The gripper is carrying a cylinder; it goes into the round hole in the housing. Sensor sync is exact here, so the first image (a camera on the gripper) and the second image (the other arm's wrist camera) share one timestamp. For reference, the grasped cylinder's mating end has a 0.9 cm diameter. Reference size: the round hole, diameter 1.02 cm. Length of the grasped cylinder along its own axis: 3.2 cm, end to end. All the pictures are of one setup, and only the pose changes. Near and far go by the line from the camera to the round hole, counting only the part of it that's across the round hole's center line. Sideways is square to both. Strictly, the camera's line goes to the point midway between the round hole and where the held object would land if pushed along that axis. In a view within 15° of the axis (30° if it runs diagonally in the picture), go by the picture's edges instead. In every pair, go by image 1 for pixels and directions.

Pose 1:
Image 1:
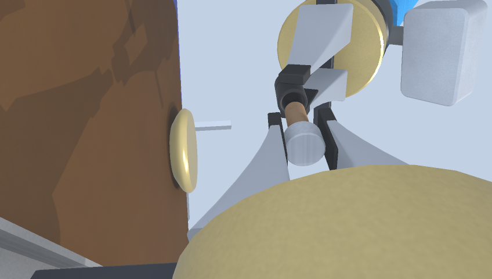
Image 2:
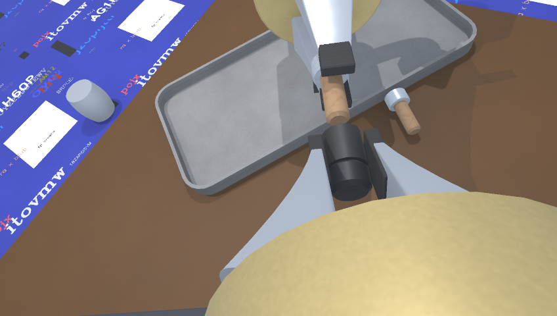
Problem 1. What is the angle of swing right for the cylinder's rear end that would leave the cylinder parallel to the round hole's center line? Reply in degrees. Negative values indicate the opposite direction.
0

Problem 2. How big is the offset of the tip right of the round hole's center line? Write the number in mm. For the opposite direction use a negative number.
0.0

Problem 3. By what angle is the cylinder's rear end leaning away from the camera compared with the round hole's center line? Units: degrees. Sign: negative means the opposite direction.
0

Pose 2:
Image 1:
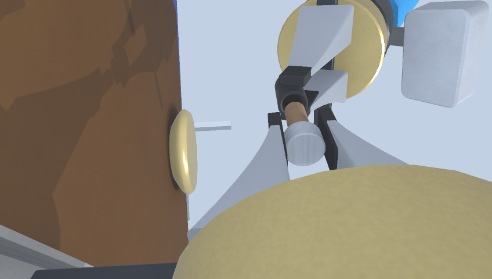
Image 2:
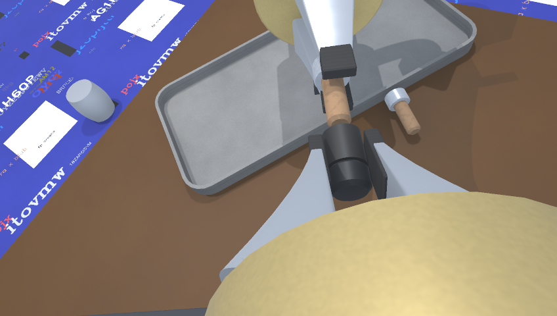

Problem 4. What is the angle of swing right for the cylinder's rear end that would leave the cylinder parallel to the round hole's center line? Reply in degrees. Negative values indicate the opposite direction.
0

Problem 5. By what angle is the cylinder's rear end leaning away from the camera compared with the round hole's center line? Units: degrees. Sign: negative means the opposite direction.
0

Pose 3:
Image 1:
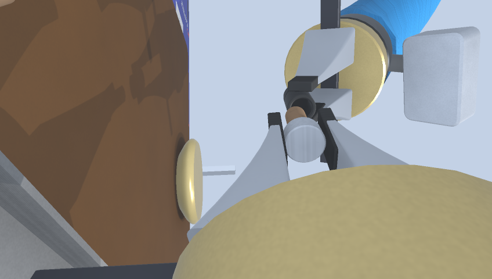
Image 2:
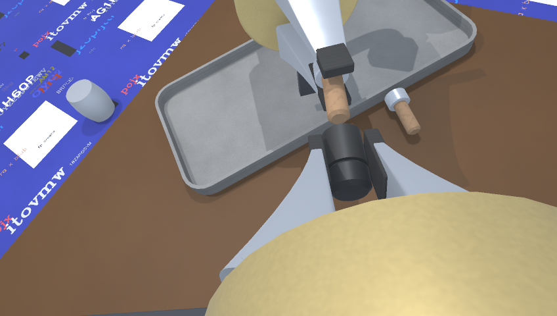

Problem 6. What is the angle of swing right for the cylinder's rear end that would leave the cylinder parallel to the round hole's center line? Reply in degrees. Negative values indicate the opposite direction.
0

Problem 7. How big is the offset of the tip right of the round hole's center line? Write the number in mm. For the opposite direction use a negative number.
-4.0

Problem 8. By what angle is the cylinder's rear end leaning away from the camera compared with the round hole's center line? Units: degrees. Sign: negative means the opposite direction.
0

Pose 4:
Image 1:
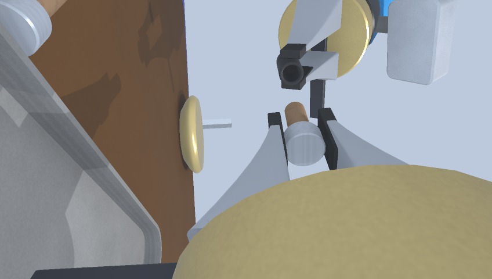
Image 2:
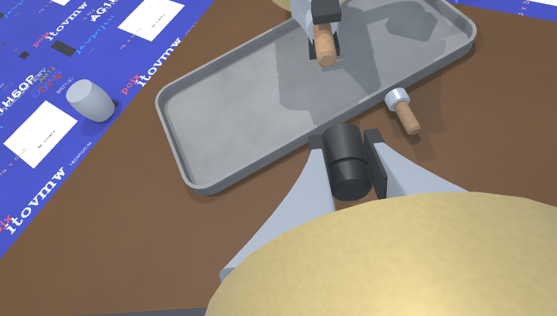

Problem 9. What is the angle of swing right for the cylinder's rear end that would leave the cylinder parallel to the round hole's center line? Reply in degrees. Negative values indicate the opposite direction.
0

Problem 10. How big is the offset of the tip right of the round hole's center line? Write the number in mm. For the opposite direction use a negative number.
-3.5

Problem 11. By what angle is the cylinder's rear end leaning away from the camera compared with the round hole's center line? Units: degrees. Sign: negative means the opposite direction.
0

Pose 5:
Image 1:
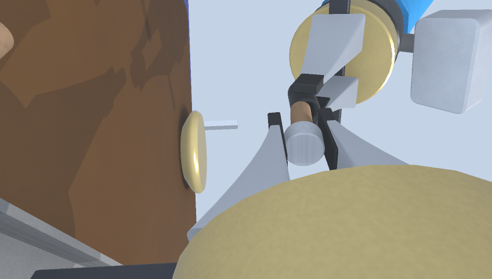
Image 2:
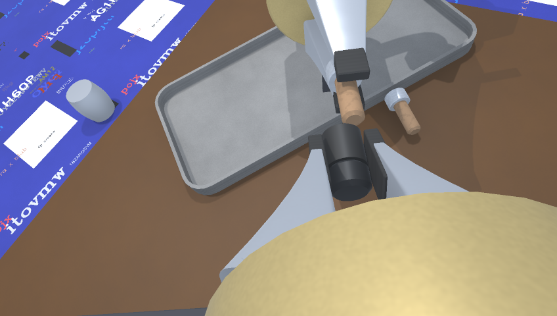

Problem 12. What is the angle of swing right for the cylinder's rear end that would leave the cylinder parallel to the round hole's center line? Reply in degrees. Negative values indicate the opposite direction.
4

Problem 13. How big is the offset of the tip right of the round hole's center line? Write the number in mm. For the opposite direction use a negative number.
-2.2
